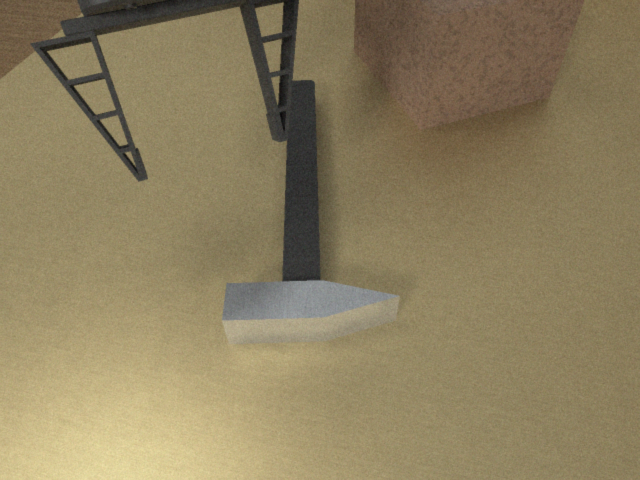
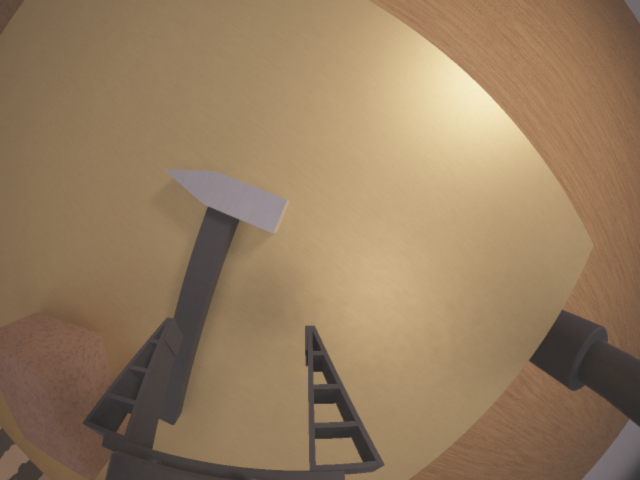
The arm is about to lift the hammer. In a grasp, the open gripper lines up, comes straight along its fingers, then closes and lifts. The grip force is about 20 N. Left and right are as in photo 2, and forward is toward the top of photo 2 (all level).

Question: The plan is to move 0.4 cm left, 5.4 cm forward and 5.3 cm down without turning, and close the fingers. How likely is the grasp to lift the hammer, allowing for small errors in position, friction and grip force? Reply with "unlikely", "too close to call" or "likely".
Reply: too close to call

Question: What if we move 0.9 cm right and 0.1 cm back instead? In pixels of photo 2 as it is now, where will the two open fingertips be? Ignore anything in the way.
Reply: (194, 330) and (324, 336)

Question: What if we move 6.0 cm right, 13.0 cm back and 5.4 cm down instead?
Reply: (300, 437) and (376, 433)
